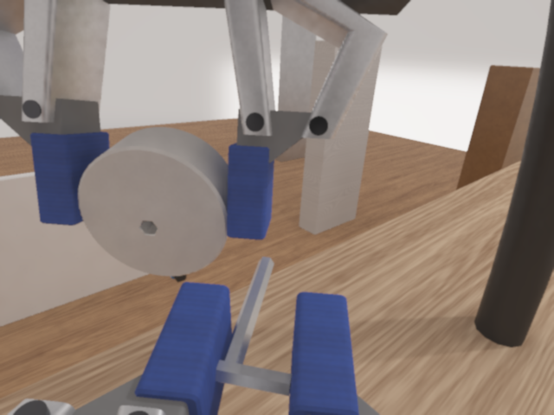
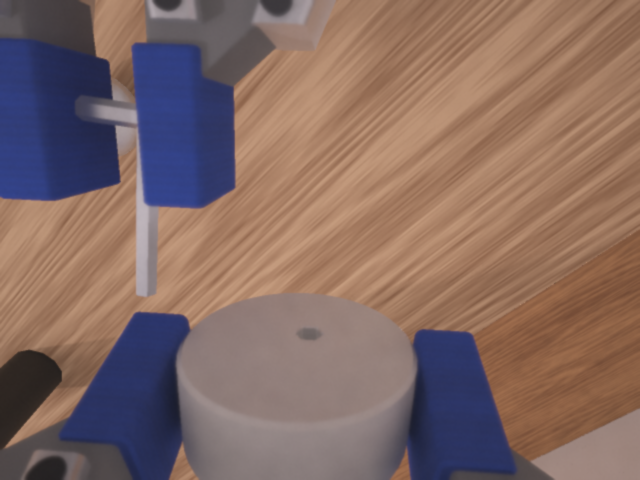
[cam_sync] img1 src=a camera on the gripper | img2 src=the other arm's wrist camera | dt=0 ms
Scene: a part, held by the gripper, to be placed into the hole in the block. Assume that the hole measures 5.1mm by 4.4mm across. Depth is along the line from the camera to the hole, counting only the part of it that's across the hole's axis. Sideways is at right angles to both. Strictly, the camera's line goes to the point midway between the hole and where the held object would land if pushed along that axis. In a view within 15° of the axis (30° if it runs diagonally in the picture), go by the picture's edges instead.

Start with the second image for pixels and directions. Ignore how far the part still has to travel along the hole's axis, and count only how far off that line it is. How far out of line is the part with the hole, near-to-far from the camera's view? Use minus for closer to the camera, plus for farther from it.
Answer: +15.3 mm
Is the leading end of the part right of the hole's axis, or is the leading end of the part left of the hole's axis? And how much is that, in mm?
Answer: left, 30.2 mm
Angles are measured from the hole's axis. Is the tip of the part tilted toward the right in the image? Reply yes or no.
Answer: no
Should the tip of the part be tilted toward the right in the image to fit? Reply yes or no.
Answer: yes
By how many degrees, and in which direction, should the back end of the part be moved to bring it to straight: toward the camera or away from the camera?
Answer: 2°, away from the camera
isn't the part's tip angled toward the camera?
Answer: no
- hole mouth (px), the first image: [148, 228]
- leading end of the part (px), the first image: [266, 261]
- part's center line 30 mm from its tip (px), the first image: [234, 355]
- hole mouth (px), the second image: [308, 332]
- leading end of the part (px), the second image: [146, 293]
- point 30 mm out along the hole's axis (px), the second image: [314, 170]
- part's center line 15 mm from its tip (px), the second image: [147, 221]
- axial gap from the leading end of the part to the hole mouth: 3.2 mm
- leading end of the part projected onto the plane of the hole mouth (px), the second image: [147, 307]
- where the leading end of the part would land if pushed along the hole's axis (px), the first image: [267, 254]
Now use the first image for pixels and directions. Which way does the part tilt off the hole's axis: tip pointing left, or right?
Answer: right
